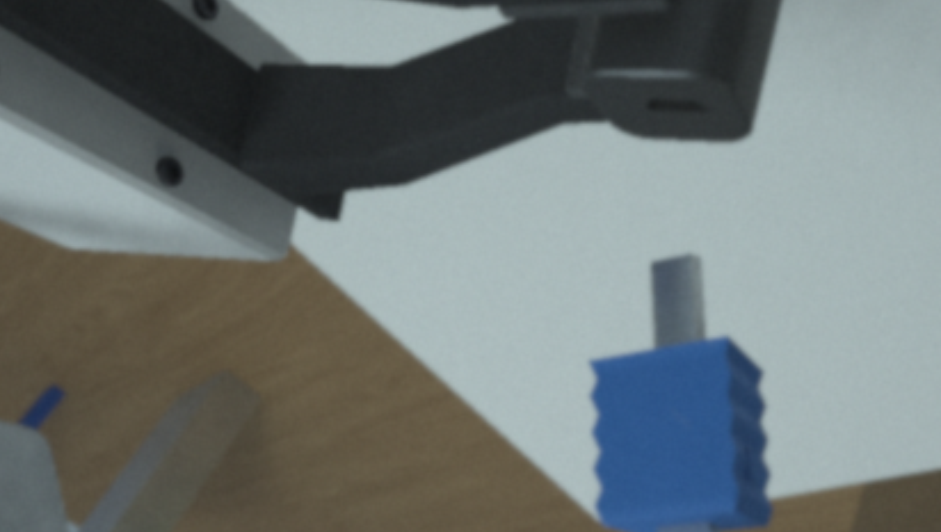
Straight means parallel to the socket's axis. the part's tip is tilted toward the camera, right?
no
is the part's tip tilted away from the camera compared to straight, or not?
yes
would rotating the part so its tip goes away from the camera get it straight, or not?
no
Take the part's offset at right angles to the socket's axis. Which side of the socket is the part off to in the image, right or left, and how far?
Right, 3.9 mm
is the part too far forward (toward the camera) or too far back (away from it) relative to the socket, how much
too far back, 8.9 mm
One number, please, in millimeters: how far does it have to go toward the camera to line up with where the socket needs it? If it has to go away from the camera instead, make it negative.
+8.9 mm
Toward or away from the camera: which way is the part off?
Away from the camera
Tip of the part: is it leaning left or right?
Left.
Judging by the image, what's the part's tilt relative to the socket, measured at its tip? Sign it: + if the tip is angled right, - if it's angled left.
-15°
